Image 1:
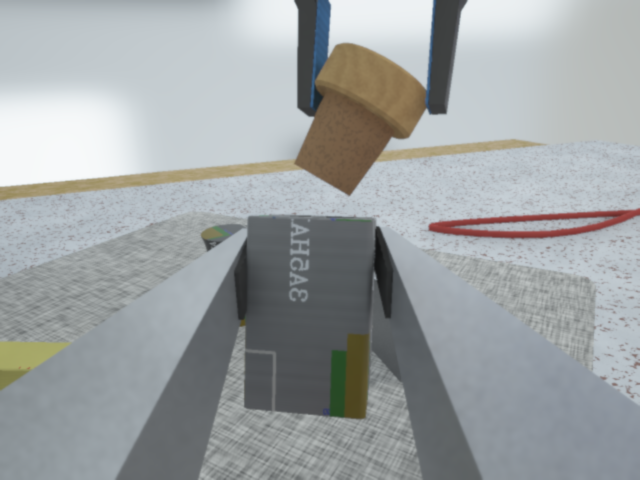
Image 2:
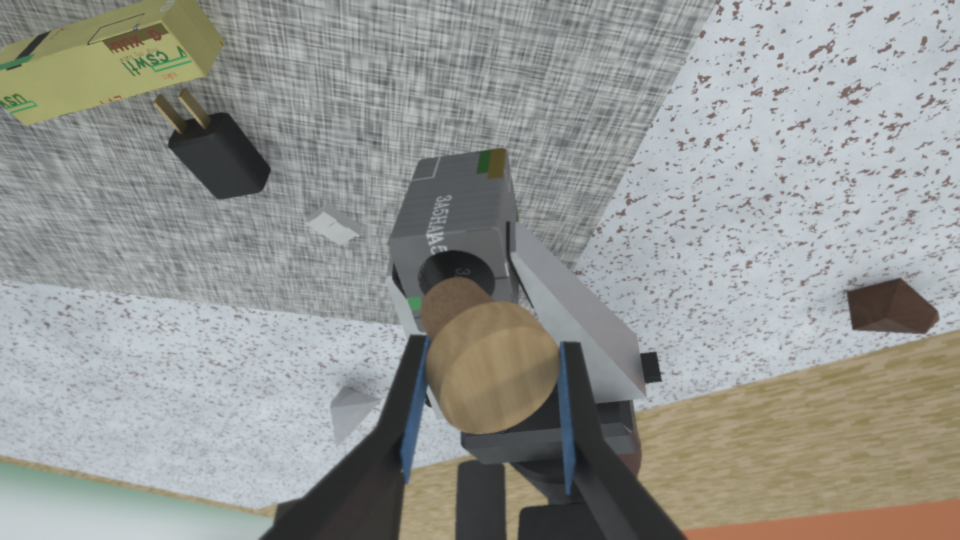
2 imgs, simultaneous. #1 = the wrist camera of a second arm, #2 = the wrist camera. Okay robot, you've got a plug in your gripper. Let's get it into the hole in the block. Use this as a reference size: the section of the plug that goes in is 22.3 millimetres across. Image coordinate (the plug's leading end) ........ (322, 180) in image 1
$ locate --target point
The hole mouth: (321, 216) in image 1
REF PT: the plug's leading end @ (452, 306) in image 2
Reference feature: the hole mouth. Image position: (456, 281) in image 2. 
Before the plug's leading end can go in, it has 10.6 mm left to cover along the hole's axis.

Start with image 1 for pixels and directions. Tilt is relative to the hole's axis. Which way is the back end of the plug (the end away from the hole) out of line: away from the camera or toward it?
Toward it
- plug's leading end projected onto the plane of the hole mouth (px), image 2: (456, 282)
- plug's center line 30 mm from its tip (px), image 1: (374, 88)
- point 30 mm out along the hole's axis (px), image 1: (324, 113)

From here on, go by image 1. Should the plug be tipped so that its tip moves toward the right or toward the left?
Its tip should move toward the right.

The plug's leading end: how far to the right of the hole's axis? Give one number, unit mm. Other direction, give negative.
-0.2
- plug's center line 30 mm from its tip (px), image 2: (496, 372)
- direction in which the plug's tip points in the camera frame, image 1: [-0.50, 0.86, 0.11]
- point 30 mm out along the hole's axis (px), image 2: (442, 355)
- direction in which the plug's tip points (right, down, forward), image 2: [-0.39, -0.47, 0.79]
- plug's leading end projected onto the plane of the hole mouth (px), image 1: (320, 216)
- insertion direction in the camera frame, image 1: [-0.03, 1.00, 0.07]
